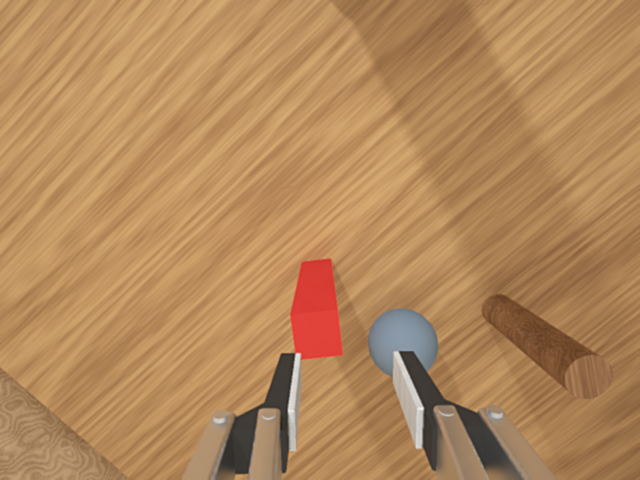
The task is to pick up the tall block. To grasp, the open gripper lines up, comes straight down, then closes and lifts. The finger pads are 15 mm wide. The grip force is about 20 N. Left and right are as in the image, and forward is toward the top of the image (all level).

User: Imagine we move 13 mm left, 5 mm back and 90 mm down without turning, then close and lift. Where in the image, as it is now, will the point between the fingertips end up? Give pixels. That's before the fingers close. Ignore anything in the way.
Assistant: (318, 305)

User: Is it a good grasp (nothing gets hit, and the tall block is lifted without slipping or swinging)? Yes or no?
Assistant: Yes

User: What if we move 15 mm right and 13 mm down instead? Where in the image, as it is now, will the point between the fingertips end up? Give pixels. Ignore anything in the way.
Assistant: (377, 353)

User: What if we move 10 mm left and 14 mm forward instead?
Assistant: (324, 338)

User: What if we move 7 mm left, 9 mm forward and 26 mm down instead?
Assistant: (329, 324)

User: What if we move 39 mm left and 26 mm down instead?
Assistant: (267, 341)

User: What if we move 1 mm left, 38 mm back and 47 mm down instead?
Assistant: (338, 385)

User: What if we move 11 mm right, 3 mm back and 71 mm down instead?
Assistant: (357, 313)

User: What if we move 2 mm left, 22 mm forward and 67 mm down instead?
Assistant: (336, 277)

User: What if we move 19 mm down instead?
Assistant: (344, 348)
